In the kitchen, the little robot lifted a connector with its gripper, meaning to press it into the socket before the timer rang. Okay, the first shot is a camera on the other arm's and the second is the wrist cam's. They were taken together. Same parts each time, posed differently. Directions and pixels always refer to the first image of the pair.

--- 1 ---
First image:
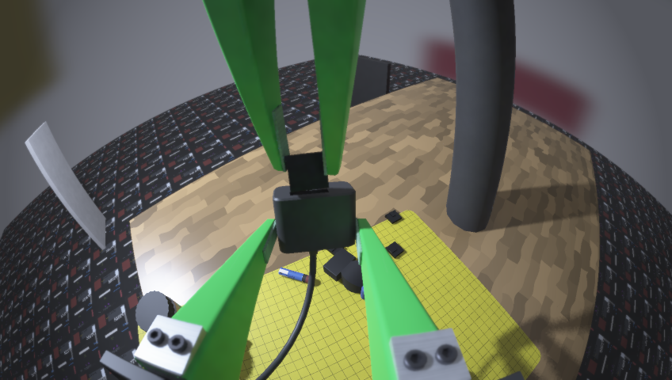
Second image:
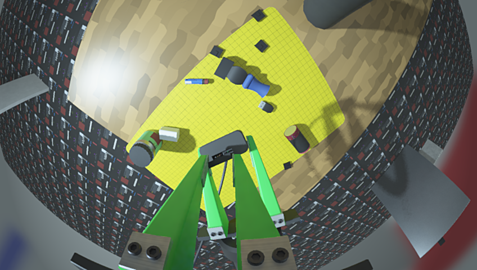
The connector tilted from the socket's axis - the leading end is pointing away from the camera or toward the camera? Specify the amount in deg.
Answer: toward, 7°
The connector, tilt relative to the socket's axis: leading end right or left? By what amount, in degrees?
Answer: right, 3°
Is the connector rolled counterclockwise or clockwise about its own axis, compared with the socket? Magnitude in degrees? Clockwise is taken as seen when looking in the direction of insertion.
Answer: 0°
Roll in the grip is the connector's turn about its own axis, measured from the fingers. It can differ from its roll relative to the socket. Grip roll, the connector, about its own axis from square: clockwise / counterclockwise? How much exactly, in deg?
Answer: counterclockwise, 22°
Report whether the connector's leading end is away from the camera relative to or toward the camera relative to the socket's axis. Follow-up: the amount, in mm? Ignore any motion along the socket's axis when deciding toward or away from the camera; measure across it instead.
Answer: toward, 3.7 mm
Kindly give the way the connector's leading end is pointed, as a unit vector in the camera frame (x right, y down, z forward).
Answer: [0.09, 0.97, 0.22]

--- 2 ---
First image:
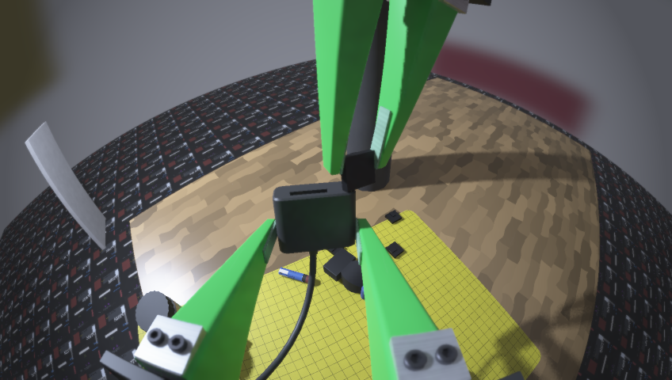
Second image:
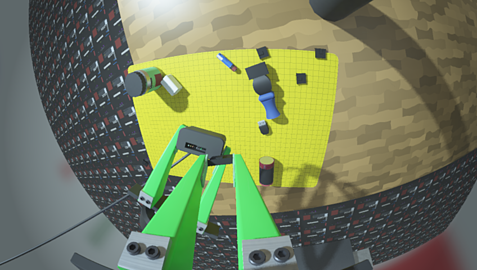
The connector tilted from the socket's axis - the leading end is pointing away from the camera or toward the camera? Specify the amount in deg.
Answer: away, 1°
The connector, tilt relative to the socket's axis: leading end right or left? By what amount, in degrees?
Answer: right, 5°
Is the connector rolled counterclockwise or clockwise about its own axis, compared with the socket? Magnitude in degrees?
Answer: counterclockwise, 24°
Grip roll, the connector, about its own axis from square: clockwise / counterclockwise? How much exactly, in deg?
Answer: counterclockwise, 6°
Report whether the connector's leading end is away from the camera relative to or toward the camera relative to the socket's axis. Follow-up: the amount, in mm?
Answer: away, 3.5 mm
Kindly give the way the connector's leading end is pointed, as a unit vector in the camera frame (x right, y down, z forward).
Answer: [0.10, 0.93, 0.34]

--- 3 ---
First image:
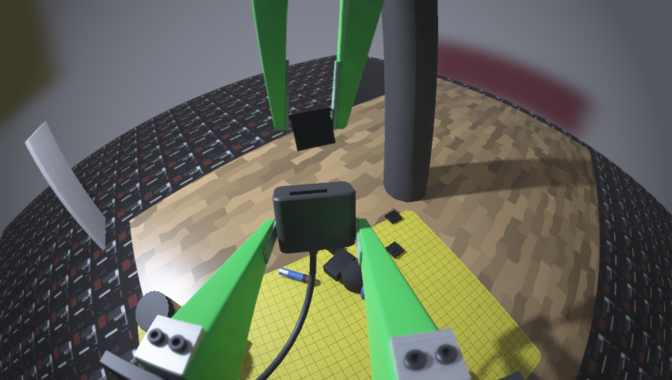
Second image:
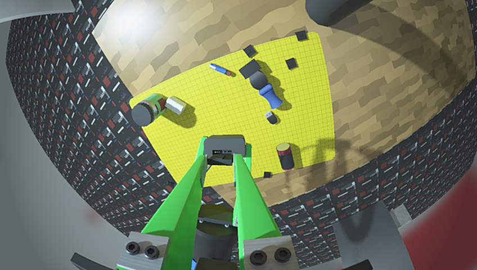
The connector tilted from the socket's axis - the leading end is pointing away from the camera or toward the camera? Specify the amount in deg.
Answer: away, 1°
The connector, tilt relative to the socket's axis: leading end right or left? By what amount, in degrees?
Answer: right, 9°
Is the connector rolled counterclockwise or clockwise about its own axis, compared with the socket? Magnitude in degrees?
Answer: 0°
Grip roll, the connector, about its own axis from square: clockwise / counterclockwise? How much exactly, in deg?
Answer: 0°
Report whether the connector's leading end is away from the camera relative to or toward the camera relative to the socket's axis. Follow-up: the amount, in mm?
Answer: away, 1.0 mm
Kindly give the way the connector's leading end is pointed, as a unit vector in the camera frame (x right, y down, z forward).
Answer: [0.17, 0.92, 0.36]

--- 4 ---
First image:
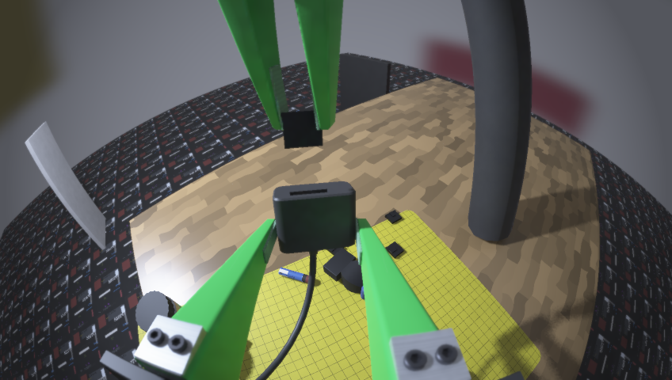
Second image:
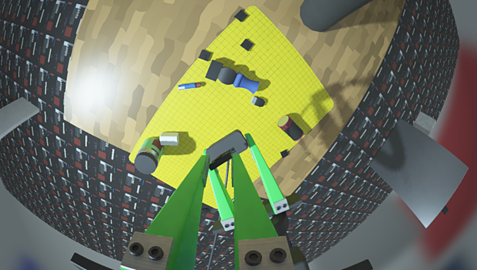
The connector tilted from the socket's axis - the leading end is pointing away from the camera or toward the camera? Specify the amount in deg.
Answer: toward, 2°
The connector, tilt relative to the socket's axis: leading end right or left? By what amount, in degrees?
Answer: right, 1°
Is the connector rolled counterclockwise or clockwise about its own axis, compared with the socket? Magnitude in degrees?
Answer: counterclockwise, 1°
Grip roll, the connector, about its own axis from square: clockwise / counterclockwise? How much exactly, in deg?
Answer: counterclockwise, 32°
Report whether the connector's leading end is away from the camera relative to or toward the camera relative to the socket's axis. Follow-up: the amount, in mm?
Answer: away, 2.9 mm
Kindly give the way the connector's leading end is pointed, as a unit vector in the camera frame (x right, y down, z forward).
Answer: [0.04, 0.95, 0.31]
